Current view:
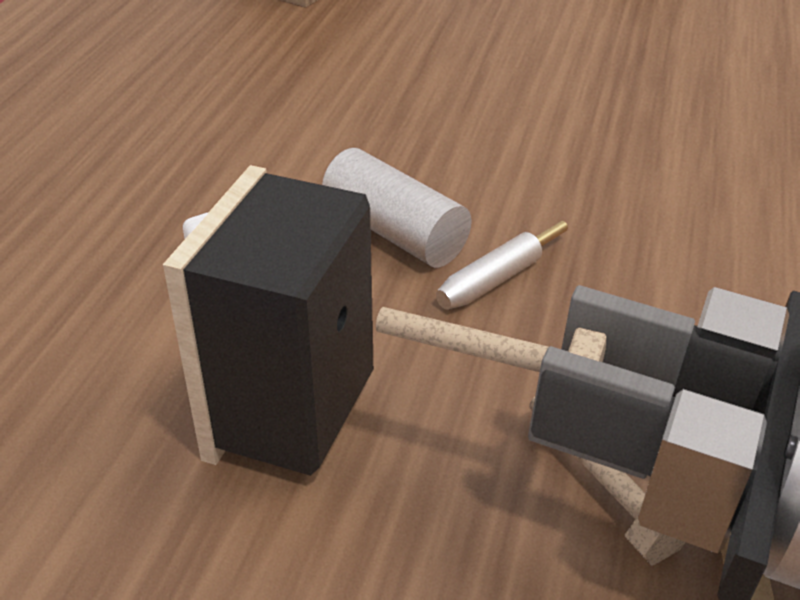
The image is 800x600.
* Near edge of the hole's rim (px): (338, 317)
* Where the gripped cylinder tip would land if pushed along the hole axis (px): (341, 309)
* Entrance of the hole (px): (342, 318)
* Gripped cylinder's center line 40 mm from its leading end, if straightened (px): (538, 358)
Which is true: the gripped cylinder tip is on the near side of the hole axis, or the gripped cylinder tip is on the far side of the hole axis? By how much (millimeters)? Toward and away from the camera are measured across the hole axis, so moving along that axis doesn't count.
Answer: Near side, 2 mm
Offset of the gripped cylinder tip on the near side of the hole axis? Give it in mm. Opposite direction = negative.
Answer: 2
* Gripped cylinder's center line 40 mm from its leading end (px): (538, 358)
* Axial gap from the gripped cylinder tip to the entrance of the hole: 10 mm
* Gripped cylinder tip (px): (380, 319)
